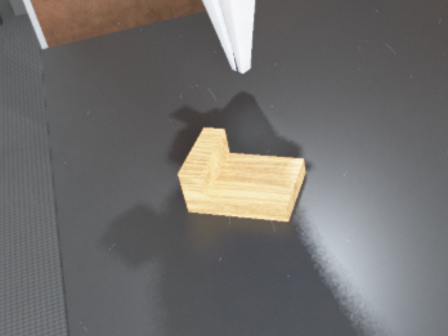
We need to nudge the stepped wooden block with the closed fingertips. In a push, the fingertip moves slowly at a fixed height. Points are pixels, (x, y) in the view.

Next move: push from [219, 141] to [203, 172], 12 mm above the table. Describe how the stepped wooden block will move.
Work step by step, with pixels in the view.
In the view, it goes mostly down.
The center of mass is at [236, 179].
The push's line passes left of the center of mass.
Pushing down, left of the center of mass, turns it counterclockwise.
Answer: It slides, and turns counterclockwise by about 30° (seen from above).
